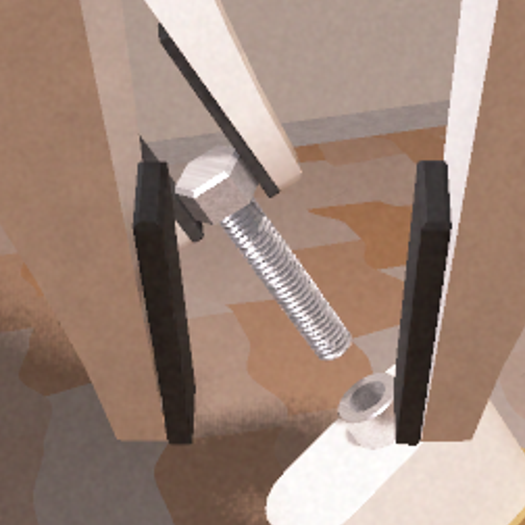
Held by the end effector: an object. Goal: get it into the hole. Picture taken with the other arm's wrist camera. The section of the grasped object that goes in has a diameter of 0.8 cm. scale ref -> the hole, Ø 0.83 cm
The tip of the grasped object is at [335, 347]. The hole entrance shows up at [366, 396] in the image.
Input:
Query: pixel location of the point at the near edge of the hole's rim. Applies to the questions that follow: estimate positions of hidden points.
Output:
[373, 406]

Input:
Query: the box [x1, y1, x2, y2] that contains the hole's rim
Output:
[348, 381, 385, 412]

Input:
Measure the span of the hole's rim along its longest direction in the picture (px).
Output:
42 px

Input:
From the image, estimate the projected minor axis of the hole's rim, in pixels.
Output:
23 px

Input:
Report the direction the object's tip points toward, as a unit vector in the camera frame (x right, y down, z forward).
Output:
[0.52, 0.66, 0.55]

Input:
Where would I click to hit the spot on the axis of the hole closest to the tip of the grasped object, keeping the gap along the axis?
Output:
[336, 353]

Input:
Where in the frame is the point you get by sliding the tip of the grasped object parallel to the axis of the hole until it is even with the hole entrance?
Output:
[365, 389]

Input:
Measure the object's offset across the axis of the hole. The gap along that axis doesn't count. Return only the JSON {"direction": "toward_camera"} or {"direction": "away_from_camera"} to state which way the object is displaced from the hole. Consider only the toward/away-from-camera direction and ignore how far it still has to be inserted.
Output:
{"direction": "away_from_camera"}

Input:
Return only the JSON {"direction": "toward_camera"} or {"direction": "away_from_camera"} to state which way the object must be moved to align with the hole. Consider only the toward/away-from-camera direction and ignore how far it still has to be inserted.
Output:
{"direction": "toward_camera"}

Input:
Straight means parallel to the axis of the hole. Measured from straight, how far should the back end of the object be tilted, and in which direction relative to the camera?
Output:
2°, away from the camera

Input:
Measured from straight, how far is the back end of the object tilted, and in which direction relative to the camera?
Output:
2°, toward the camera
